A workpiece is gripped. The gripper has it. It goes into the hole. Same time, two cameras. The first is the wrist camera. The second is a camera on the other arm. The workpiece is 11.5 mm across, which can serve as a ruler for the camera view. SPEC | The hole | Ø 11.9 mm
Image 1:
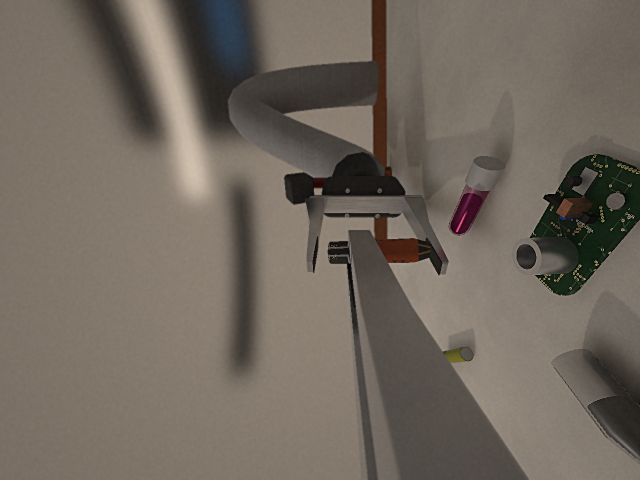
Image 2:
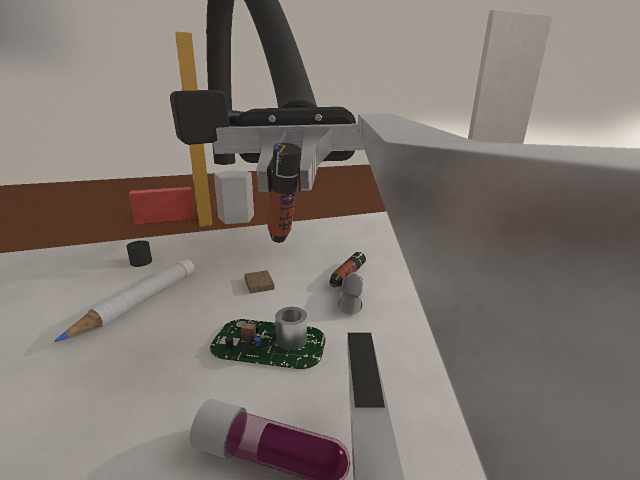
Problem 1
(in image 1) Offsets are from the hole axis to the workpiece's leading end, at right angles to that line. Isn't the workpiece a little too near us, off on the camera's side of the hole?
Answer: Yes

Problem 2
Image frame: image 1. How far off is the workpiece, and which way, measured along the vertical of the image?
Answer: 5.0 mm toward the top

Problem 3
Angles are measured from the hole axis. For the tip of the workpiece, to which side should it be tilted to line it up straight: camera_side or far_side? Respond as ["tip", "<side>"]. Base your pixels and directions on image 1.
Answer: ["tip", "far_side"]
